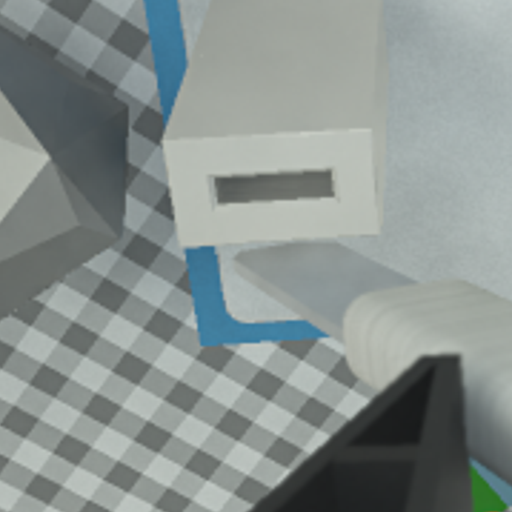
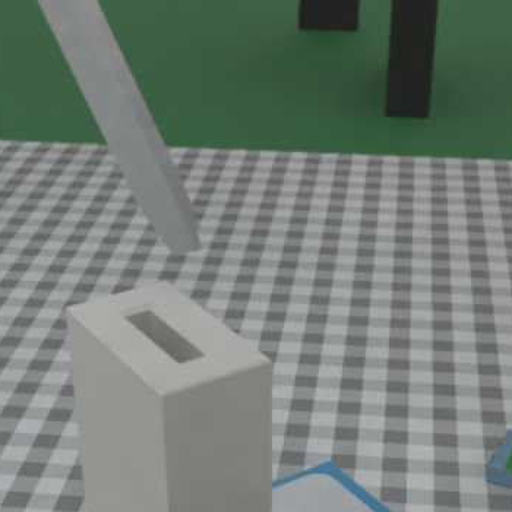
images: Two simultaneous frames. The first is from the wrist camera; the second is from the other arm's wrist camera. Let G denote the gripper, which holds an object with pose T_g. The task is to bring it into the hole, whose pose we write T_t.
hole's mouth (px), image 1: x=274, y=189
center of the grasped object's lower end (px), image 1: x=272, y=249
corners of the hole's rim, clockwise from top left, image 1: x=213, y=180, x=331, y=172, x=334, y=199, x=217, y=206
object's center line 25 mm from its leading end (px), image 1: x=318, y=275
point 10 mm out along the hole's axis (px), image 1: x=269, y=216
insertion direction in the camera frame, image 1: [-0.10, -0.48, 0.87]
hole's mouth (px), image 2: x=164, y=331
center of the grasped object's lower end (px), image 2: x=185, y=249
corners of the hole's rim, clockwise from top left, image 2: x=123, y=312, x=149, y=305, x=207, y=351, x=180, y=360
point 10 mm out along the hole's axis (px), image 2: x=161, y=271
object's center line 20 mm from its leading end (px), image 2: x=125, y=123
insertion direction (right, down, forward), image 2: [0.00, 0.84, 0.55]
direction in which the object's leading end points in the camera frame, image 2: [0.41, 0.84, 0.36]
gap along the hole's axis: 12 mm
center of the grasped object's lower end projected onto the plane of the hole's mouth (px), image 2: x=188, y=324
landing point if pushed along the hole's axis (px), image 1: x=278, y=214
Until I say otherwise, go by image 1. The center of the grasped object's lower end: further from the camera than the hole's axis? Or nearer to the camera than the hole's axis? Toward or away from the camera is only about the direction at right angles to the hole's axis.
further
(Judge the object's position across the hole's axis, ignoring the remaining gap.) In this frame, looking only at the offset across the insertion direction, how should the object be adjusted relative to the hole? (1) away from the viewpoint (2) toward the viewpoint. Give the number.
2
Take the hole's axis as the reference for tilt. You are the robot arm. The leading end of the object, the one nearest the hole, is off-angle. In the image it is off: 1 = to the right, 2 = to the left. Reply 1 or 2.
2
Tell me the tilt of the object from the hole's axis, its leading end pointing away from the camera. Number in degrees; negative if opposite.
+21
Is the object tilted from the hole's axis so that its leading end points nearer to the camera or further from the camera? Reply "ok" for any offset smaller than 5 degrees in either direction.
further
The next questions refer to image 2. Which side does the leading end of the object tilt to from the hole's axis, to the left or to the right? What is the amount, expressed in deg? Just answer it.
23 degrees right
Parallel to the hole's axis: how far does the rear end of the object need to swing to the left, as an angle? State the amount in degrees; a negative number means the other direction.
-23
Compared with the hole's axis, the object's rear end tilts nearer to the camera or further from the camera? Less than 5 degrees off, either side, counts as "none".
further
